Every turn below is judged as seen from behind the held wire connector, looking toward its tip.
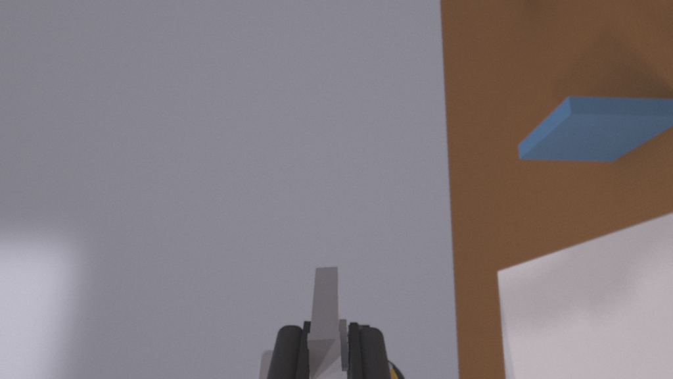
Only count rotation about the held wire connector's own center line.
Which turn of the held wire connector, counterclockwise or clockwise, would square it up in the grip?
clockwise
